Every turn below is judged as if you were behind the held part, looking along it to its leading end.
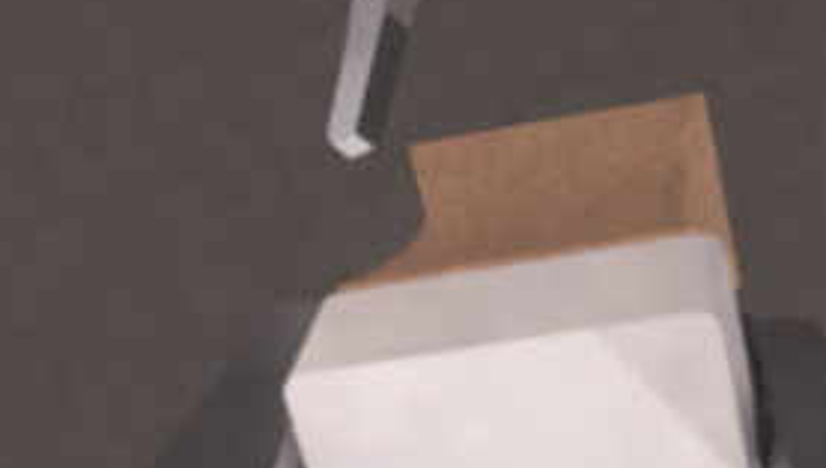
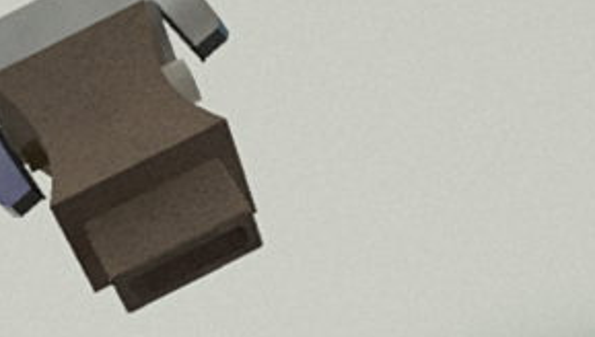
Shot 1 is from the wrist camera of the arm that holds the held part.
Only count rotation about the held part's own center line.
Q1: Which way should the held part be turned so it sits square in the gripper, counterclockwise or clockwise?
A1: clockwise
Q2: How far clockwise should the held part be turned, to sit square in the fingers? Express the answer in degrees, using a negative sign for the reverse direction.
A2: +14
